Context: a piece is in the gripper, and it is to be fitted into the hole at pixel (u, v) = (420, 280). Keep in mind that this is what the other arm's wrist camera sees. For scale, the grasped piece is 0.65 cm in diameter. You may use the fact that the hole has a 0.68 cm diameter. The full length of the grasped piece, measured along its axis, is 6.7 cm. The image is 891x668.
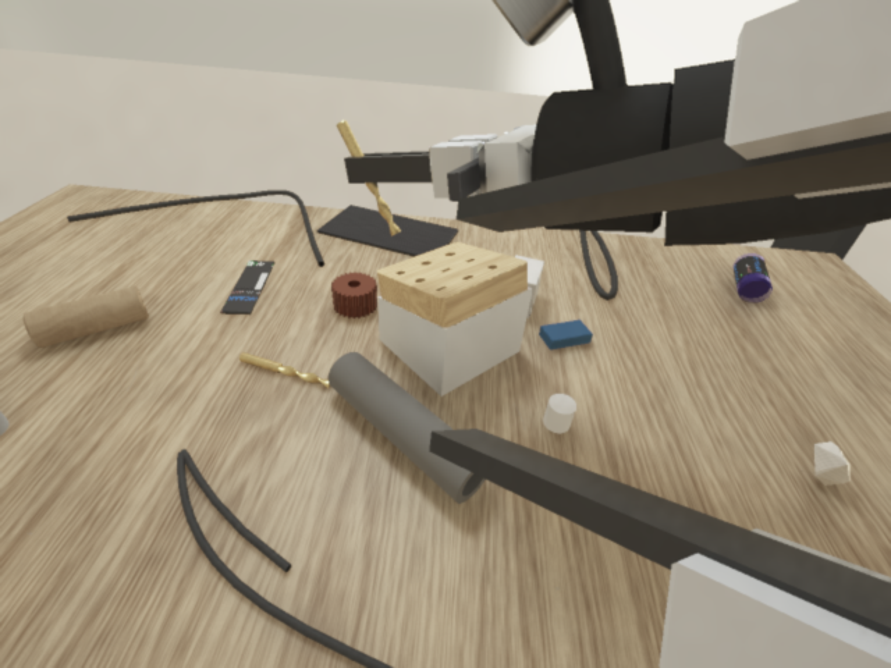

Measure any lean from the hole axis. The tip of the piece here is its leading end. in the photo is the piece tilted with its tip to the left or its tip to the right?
right
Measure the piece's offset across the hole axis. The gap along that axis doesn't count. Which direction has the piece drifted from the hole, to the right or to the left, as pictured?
It has drifted to the left.
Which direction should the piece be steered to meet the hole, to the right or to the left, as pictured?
It should be steered to the right.
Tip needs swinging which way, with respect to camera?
Away from the camera.
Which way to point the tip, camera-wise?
Away from the camera.
